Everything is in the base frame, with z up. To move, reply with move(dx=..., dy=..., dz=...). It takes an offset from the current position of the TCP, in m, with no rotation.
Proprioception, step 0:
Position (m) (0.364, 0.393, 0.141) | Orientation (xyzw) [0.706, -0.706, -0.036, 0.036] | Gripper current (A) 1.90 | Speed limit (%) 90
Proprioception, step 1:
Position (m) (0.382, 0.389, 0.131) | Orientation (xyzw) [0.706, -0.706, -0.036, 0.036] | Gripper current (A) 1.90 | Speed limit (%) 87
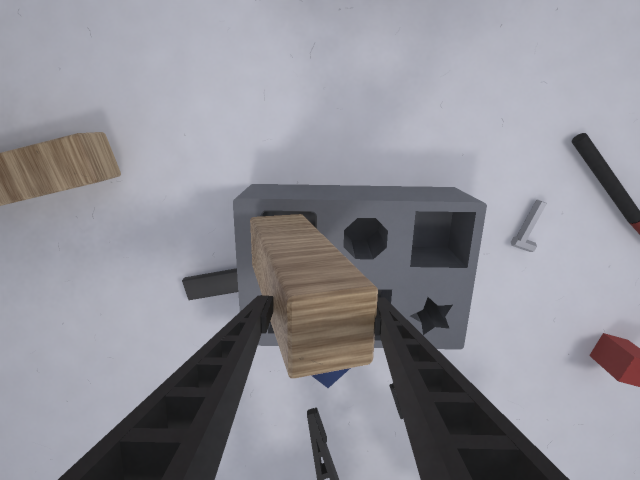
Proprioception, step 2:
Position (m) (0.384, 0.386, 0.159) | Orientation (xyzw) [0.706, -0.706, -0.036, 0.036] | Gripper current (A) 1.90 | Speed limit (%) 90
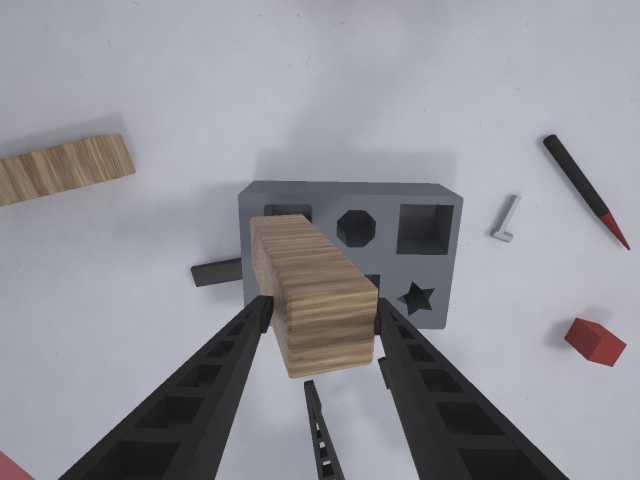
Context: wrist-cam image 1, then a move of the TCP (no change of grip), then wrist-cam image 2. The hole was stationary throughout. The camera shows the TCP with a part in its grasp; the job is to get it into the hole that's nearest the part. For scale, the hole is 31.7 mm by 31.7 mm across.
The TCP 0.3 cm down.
move(dx=0.000, dy=0.000, dz=-0.003)

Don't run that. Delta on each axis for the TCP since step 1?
(0.002, -0.003, 0.028)
